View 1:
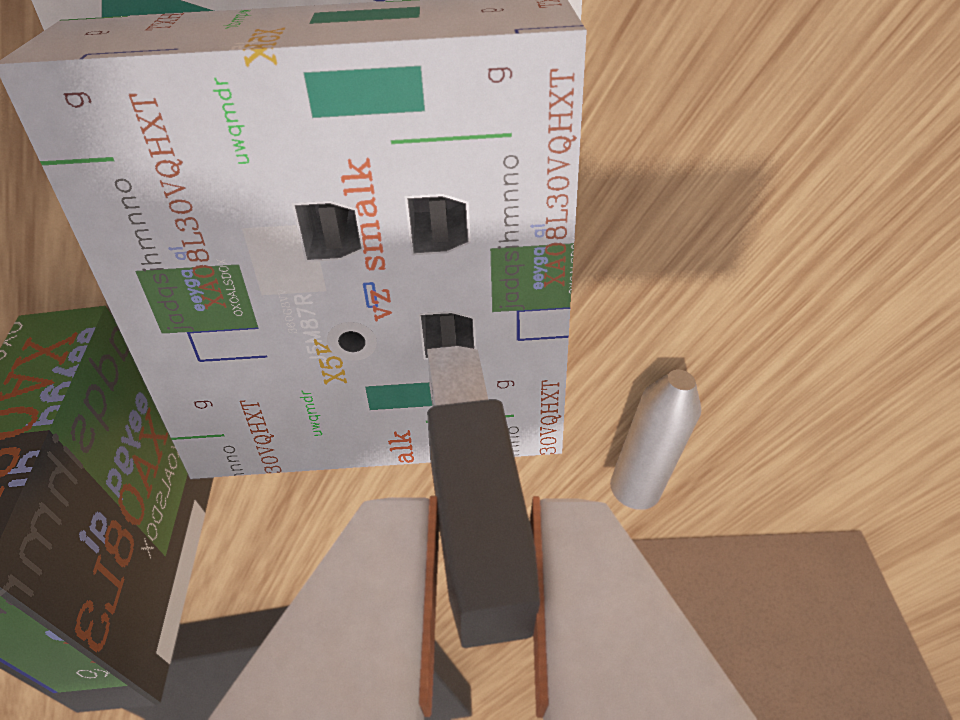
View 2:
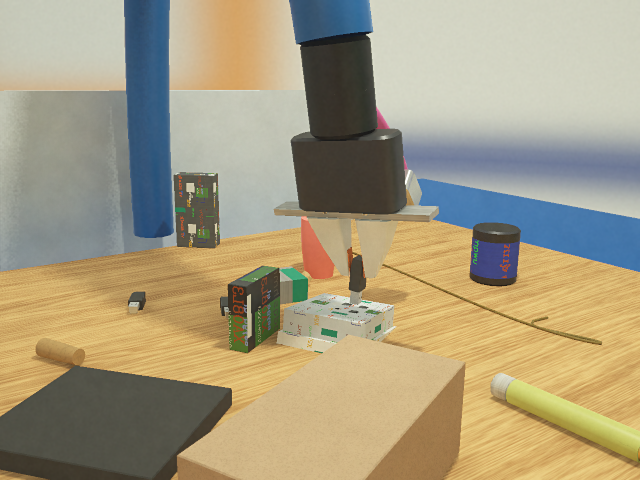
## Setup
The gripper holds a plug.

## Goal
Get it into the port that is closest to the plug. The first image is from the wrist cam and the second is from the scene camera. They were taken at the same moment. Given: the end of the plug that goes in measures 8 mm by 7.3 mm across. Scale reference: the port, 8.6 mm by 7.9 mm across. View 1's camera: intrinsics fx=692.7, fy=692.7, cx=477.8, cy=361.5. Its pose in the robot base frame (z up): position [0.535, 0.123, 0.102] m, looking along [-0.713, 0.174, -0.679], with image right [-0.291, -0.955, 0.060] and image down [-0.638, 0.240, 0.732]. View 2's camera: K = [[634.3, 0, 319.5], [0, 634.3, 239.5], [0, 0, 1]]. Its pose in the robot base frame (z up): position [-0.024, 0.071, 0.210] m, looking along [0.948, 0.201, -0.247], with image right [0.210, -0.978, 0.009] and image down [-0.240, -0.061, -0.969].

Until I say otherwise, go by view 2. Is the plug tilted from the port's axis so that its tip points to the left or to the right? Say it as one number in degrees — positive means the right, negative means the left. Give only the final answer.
-2

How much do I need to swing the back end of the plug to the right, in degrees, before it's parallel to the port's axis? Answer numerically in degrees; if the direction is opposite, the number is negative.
-2

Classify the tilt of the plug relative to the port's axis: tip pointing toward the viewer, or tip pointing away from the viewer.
away

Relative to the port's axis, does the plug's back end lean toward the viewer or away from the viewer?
toward

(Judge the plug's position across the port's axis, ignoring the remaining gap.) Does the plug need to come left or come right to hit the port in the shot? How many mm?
Left, 1 mm

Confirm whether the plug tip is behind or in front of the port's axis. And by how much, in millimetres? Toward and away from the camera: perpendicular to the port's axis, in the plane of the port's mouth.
0 mm

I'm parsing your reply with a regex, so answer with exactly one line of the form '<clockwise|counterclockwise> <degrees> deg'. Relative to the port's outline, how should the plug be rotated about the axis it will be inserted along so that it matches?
counterclockwise 2 deg
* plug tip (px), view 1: (452, 363)
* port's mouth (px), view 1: (448, 335)
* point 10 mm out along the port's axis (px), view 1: (449, 377)
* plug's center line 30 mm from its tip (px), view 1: (485, 550)
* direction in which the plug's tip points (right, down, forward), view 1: [-0.16, -0.74, 0.65]
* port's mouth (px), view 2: (354, 311)
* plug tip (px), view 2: (355, 302)
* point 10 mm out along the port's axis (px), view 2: (354, 299)
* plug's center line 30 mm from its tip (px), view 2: (359, 268)
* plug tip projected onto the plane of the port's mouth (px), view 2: (354, 311)
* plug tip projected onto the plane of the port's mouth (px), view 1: (451, 331)
